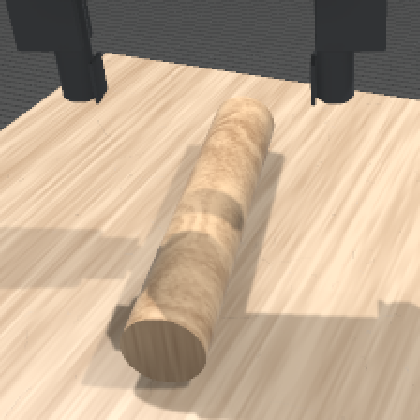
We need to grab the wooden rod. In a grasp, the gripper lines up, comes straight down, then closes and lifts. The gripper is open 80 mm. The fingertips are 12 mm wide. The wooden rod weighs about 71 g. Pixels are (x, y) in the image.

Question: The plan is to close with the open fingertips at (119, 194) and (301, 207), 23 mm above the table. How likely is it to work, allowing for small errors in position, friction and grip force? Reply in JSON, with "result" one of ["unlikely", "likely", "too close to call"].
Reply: {"result": "too close to call"}
